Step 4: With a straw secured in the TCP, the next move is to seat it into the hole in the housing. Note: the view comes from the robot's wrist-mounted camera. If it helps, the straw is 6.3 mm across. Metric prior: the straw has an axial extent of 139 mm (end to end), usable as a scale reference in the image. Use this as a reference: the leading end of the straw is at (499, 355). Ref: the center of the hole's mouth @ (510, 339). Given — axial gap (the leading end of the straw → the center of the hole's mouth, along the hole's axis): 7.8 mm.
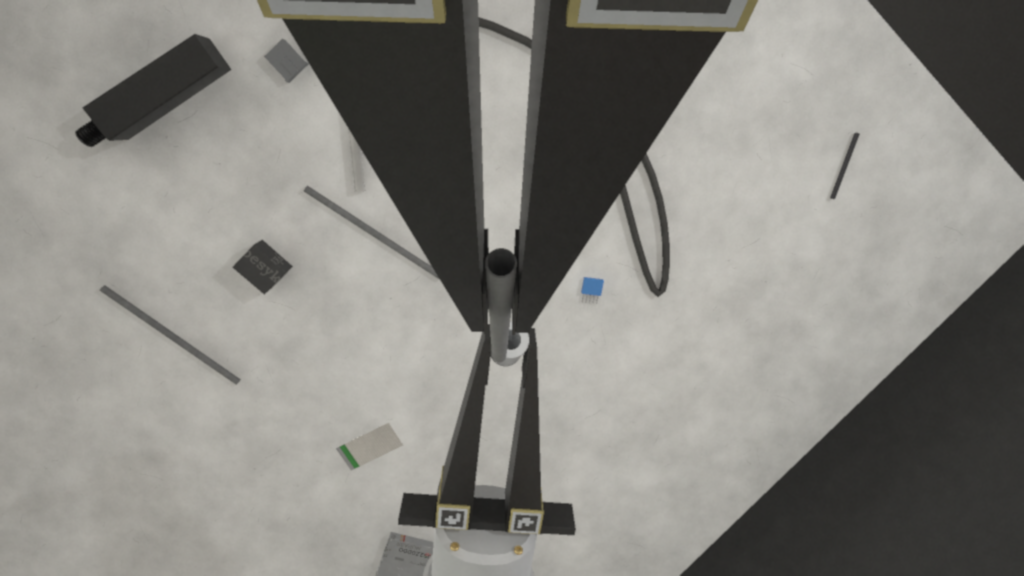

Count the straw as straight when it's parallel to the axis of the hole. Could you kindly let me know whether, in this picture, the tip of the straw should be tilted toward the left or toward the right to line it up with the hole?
The tip should be tilted toward the left.
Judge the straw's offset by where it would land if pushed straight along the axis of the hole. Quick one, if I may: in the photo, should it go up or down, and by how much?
Up, 8.5 mm
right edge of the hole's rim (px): (521, 339)
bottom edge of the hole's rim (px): (510, 349)
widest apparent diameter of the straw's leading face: 14 px
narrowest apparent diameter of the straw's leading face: 14 px
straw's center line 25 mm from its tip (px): (499, 347)
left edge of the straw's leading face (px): (492, 355)
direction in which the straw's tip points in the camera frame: [-0.02, 0.25, 0.97]
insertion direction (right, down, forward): [-0.09, 0.25, 0.96]
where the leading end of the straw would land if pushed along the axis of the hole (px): (498, 357)
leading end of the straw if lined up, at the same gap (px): (512, 336)
